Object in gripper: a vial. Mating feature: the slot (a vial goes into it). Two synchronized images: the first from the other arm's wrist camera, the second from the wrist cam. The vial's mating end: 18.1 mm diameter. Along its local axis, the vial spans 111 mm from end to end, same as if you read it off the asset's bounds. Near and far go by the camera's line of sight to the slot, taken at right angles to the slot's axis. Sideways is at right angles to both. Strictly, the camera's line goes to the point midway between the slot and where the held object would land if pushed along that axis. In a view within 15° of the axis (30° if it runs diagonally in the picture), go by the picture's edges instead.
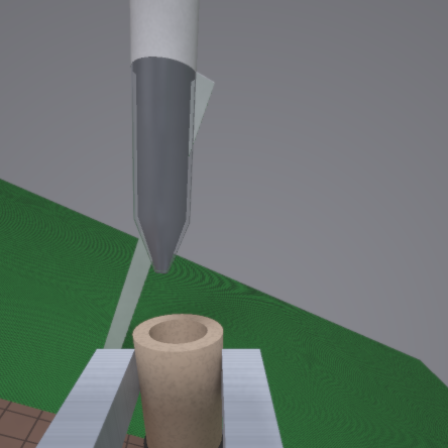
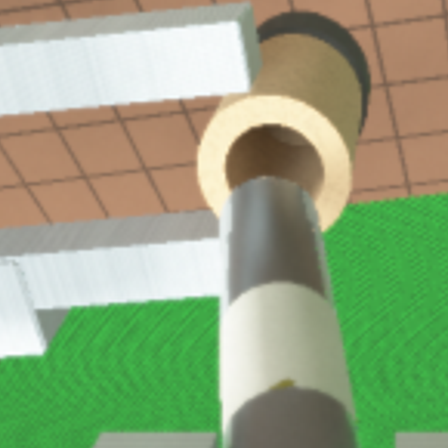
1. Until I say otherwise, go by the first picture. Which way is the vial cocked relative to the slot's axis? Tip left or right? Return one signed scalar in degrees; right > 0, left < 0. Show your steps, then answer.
Tip at (161, 272)
50 mm back along its center line: (163, 93)
If it were straight, that would be at (147, 85)
The difference has a component of 16.2 px right
At about 3.65 px/mm, that's 16.2 / 3.65 = 4.4 mm
Its tail end leans asin(4.4 / 50) = 5° that way, so its tip points left
Answer: -5
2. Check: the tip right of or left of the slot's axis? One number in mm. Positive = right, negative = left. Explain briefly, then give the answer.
Tip at (161, 272), slot at (178, 330)
Gap along the axis ≈ 21.0 mm
Pushed straight in, it lands at (165, 328)
Its miss has a component of 12.4 px left
Scale that way ≈ 2.73 px/mm
Offset = 12.4 / 2.73 = 4.5 mm
Answer: -4.5
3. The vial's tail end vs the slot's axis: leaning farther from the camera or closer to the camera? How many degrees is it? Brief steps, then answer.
If it were straight, the vial would be seen about 75° from end-on
It's seen about 83° from end-on
Its tail end leans 83 - 75 = 8° farther from the camera, so its tip points closer to the camera
Answer: 8° farther
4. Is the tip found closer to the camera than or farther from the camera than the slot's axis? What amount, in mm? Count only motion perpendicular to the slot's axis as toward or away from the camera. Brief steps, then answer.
The first picture: tip at (161, 272), slot at (178, 330)
The second picture: tip at (266, 186), slot at (274, 173)
Let g be the gap along the axis, d the offset away from the first picture's camera, and s the offset to the right in the first picture
s ≈ -4.5 mm
In the first picture it looks 20.0 mm out along the axis: 0.91 g + 0.41 d + 0.01 s = 20.0
In the second picture it looks -0.7 mm across the axis (right is positive): 0.82 d + 0.57 s = -0.7
Solving: g = 21.0 mm, d = 2.3 mm
Answer: 2.3 mm farther
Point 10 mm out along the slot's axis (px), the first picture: (176, 304)
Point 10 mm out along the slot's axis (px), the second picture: (269, 190)
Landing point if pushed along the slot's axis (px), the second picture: (278, 150)
